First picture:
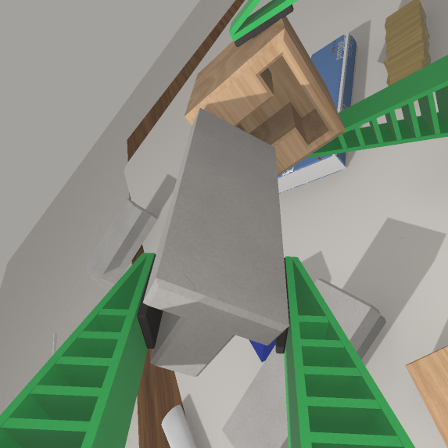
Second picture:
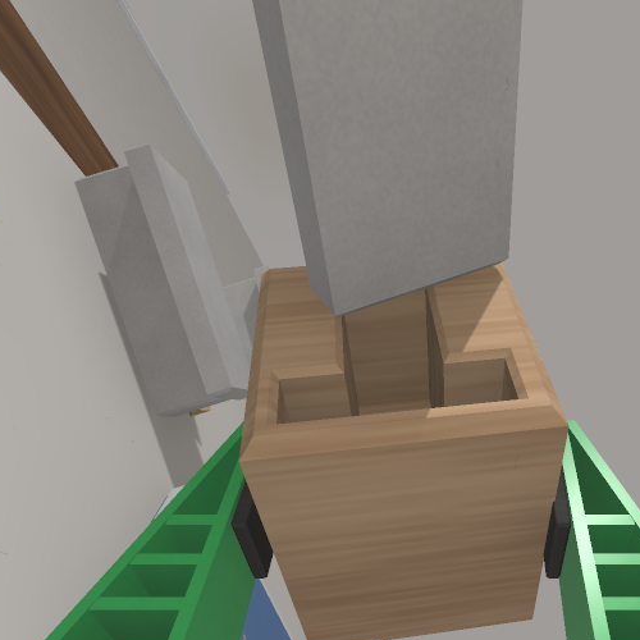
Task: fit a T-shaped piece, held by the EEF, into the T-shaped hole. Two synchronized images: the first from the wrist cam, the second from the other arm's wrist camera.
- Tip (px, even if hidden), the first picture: (220, 161)
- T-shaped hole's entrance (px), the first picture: (270, 124)
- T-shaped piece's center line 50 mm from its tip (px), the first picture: (210, 242)
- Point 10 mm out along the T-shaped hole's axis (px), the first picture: (271, 136)
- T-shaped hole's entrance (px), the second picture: (390, 335)
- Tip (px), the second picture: (381, 252)
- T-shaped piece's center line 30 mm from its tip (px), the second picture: (359, 47)
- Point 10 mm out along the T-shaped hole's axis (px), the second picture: (384, 273)
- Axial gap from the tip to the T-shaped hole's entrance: 0 mm
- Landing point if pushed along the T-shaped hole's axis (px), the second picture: (381, 255)
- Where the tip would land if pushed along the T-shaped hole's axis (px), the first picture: (220, 160)

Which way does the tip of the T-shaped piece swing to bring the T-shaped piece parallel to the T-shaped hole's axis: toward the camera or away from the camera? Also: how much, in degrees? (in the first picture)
Away, 1°

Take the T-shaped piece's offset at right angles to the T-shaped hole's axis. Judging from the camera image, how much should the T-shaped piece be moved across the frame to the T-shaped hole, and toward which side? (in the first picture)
19 mm toward the right

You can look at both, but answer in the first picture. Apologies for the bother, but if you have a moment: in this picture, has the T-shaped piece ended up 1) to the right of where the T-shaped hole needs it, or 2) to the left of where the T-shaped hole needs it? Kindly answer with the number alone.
2

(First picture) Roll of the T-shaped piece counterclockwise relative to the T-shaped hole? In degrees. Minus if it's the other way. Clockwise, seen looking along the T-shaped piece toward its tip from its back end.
24

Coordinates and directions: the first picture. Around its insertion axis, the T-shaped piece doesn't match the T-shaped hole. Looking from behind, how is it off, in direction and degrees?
Counter-clockwise by 24°

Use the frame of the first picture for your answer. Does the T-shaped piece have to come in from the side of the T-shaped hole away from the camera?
Yes

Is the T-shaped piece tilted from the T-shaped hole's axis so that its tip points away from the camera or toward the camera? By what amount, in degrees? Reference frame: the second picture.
Toward, 1°
